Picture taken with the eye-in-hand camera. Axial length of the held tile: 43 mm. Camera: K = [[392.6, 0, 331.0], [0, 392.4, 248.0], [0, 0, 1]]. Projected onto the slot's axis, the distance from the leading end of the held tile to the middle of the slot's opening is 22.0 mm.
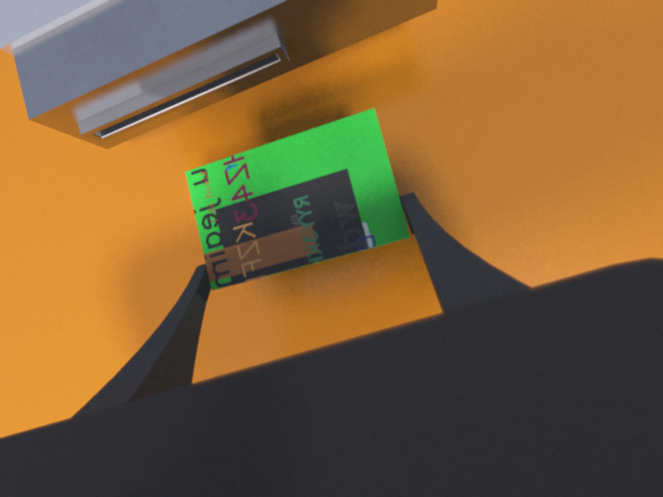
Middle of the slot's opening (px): (183, 98)
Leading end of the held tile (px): (276, 142)
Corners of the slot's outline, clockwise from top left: (93, 134), (275, 54), (279, 60), (101, 137)
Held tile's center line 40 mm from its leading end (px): (305, 256)
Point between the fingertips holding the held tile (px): (302, 235)
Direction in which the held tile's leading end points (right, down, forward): [-0.25, -0.97, 0.09]
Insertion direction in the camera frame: [-0.29, -0.95, 0.10]
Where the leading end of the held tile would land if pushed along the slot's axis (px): (258, 83)
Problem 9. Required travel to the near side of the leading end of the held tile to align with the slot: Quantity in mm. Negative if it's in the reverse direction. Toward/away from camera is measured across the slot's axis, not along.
0.6
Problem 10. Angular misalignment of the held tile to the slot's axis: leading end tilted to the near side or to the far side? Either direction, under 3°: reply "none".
none
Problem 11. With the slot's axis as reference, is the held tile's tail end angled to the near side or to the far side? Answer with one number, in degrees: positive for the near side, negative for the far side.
-1
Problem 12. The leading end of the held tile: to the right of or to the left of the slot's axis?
Right
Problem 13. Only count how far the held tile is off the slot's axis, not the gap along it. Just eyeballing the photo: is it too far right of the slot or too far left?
It's too far right.
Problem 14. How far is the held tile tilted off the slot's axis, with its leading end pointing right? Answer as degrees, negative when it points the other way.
3
